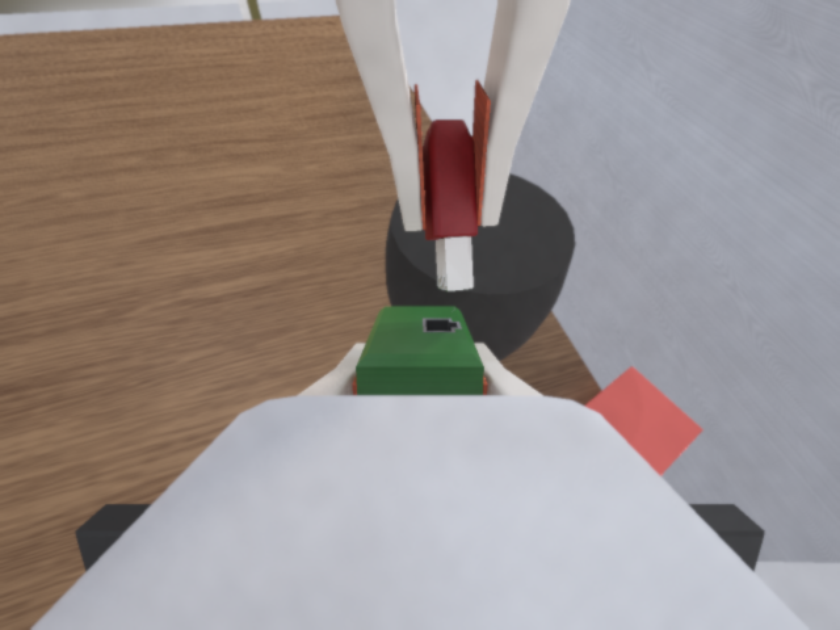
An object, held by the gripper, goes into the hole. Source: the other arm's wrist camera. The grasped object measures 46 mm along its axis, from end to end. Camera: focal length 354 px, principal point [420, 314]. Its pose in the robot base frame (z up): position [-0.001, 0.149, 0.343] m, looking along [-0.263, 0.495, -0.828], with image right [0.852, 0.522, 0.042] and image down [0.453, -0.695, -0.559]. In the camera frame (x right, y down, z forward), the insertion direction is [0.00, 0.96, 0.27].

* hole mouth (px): [438, 325]
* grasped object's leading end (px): [453, 288]
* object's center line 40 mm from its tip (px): [446, 148]
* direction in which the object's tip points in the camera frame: [0.07, 0.99, 0.16]
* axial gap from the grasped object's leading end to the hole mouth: 11.3 mm
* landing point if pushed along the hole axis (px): [452, 324]

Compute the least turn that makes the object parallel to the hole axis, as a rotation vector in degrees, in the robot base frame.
[4, 6, -2]

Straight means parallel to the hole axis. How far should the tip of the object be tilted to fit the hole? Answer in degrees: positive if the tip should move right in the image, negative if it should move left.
-4°

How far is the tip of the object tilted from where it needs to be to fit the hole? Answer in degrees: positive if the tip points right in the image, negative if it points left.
+4°

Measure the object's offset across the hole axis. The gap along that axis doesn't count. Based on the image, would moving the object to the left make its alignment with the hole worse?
No

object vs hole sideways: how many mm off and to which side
4.4 mm, right

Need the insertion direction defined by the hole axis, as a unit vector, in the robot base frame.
[0.37, -0.54, -0.76]

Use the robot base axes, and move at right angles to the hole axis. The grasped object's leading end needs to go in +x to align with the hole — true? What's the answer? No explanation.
no

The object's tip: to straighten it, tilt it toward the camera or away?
Away, by 6°.

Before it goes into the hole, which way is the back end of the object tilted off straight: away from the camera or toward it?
The back end is tilted 6° away from the camera.
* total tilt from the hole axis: 8°
